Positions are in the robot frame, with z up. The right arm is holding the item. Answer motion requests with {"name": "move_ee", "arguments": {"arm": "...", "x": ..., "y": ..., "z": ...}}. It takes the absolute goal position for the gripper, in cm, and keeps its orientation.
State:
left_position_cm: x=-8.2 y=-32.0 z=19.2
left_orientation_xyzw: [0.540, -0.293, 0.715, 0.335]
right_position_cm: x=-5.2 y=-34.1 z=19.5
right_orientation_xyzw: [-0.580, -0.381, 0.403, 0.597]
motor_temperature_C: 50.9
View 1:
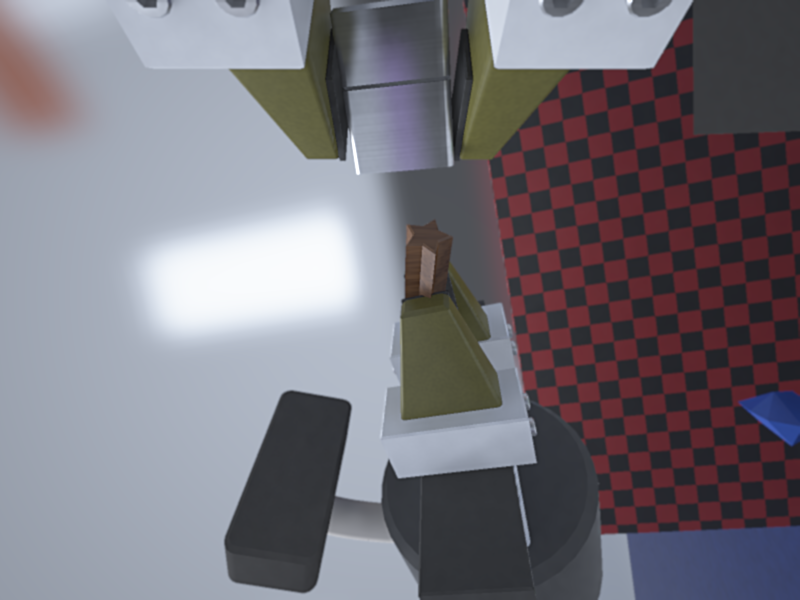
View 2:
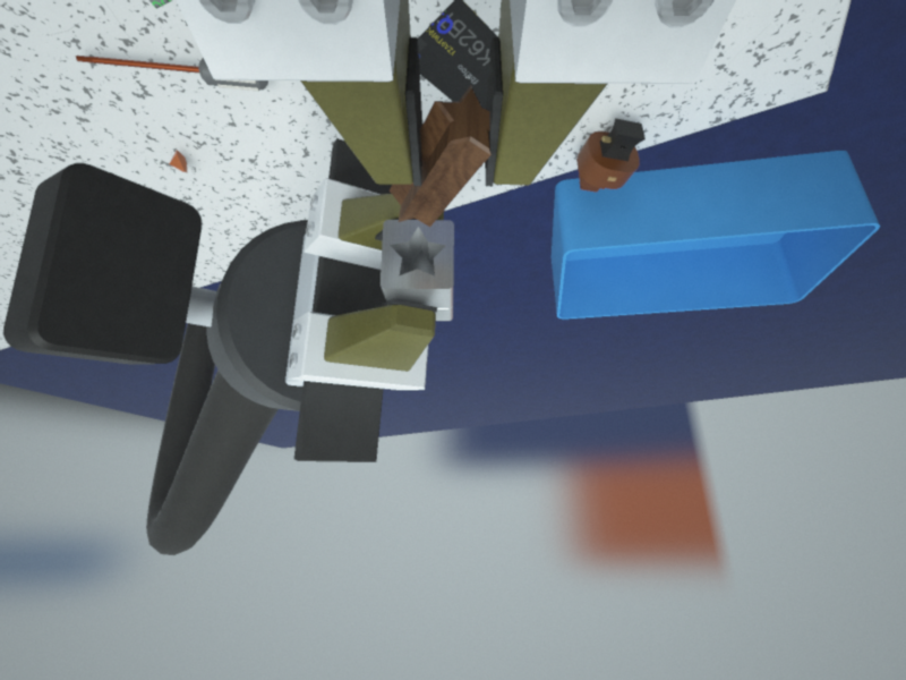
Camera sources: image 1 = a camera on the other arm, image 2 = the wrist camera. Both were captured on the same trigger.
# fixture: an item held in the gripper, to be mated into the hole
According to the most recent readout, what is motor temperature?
50.9 C
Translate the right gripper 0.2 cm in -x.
{"name": "move_ee", "arguments": {"arm": "right", "x": -5.4, "y": -34.1, "z": 19.5}}
